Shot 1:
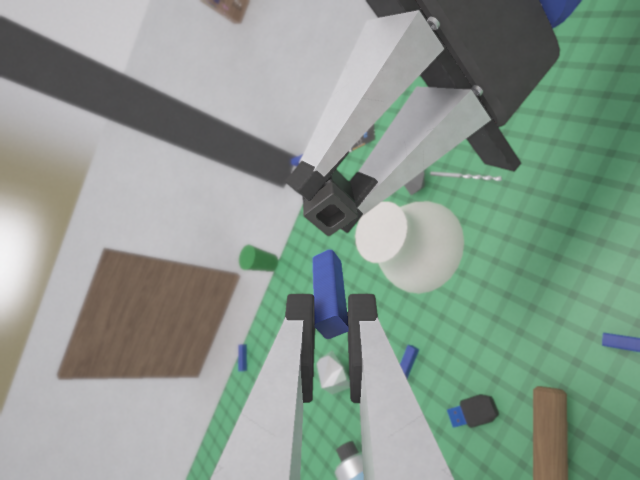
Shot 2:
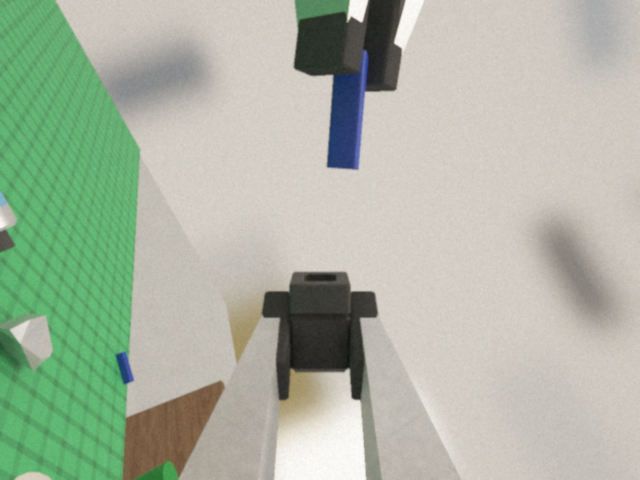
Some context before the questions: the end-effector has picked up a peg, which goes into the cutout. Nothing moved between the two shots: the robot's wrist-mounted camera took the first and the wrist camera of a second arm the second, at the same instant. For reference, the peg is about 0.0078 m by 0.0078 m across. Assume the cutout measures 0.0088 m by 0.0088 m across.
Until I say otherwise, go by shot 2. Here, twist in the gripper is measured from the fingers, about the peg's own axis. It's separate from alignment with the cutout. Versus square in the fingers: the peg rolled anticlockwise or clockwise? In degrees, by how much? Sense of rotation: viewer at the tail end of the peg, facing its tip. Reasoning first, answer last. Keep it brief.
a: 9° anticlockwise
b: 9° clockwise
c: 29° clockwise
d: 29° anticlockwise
Across its tip, its midline runs from [328, 167] to [357, 169]
Square in the fingers, that would run from [331, 168] to [355, 169]
So it's rolled about 29° anticlockwise
Answer: d
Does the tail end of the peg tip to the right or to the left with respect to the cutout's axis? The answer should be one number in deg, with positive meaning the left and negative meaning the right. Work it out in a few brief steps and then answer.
Tip at [342, 168]
20 mm back along its center line: [349, 88]
If it were straight, that would be at [343, 88]
The difference has a component of 5.6 px to the right
At about 3.99 px/mm, that's 5.6 / 3.99 = 1.4 mm
Its tail end leans asin(1.4 / 20) = 4° that way, so its tip points to the left
Answer: -4
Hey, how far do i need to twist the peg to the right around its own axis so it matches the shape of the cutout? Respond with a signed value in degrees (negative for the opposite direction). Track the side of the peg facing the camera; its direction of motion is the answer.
11
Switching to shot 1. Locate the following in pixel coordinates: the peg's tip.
[327, 260]
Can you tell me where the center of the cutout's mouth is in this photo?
[330, 216]
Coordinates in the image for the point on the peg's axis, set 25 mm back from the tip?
[331, 319]
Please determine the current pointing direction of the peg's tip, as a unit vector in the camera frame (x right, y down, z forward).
[-0.03, -0.61, 0.79]
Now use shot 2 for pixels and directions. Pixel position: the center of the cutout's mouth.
[320, 277]
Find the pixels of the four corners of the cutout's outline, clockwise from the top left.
[304, 273], [335, 273], [337, 281], [302, 281]
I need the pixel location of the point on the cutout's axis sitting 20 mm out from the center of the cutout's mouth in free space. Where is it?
[320, 202]
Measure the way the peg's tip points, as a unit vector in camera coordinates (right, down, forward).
[-0.07, 0.99, 0.16]
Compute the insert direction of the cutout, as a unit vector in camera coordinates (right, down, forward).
[0.00, 0.99, 0.14]
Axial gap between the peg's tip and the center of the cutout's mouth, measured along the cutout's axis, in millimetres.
28.6 mm
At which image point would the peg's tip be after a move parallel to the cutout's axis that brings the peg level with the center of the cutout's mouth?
[342, 277]
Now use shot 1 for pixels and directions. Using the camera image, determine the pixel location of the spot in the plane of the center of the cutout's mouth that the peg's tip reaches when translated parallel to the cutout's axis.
[320, 207]
